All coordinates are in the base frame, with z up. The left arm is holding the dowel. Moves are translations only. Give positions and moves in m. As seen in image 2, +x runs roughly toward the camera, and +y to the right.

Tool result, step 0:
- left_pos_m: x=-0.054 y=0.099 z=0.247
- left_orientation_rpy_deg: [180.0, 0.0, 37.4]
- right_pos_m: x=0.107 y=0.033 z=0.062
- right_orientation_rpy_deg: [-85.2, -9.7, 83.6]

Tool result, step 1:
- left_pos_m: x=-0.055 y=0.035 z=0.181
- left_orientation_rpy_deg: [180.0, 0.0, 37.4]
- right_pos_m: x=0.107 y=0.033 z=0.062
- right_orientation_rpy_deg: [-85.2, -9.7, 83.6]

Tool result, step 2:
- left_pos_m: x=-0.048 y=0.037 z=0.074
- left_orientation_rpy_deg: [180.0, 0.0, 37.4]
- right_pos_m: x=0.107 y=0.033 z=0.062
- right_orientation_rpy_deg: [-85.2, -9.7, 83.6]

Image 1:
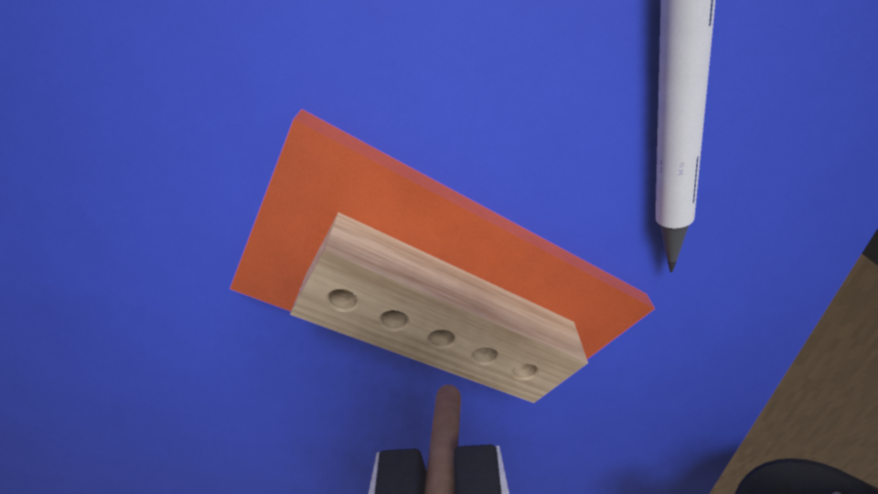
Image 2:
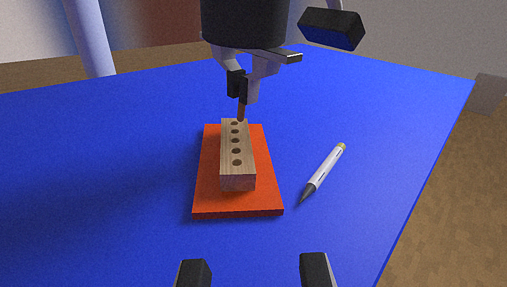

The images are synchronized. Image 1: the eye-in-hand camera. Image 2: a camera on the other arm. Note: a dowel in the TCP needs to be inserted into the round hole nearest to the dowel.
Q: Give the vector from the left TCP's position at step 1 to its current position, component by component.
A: x=0.007 y=0.002 z=-0.107
